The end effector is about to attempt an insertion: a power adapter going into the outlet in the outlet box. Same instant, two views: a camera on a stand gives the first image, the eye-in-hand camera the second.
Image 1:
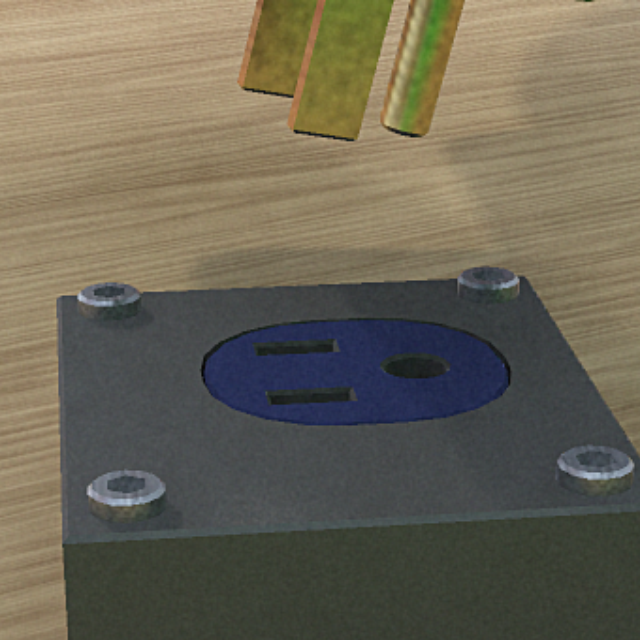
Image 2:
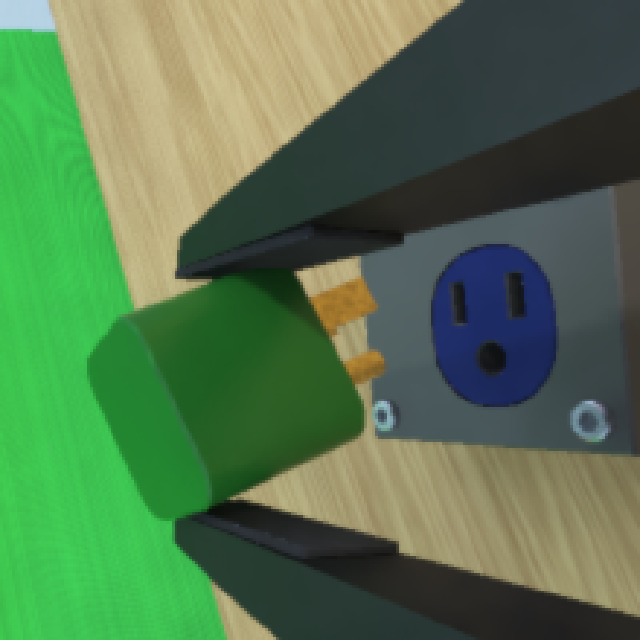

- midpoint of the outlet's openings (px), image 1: [355, 368]
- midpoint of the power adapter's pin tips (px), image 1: [345, 122]
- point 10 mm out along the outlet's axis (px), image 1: [356, 270]
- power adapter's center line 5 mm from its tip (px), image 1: [359, 69]
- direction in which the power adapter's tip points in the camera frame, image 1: [-0.25, 0.90, 0.36]
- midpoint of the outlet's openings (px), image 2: [488, 327]
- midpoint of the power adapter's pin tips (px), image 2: [362, 332]
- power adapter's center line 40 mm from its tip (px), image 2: [171, 412]
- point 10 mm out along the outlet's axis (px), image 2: [443, 331]
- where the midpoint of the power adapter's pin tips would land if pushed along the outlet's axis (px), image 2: [475, 321]
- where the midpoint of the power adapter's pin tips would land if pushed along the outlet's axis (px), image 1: [345, 379]
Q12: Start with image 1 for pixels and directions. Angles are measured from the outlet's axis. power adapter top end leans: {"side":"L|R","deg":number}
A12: {"side":"R","deg":14}
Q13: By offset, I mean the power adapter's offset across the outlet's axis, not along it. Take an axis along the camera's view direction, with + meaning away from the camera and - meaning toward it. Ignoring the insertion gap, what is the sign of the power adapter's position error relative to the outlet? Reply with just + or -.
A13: -
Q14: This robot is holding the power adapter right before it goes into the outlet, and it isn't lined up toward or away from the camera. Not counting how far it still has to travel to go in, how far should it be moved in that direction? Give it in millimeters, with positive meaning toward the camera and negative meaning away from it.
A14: -3 mm
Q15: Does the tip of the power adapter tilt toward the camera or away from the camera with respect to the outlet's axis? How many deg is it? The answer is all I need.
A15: toward, 2 degrees
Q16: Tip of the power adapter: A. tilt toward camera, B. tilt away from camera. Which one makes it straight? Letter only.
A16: B
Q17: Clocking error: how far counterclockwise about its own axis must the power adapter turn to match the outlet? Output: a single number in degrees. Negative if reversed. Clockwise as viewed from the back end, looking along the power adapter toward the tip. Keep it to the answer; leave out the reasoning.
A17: -15
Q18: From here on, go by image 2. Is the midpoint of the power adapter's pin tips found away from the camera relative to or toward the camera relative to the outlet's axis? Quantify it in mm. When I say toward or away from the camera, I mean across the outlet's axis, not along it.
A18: away, 3 mm
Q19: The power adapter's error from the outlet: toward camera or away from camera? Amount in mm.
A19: Away from camera, 3 mm.
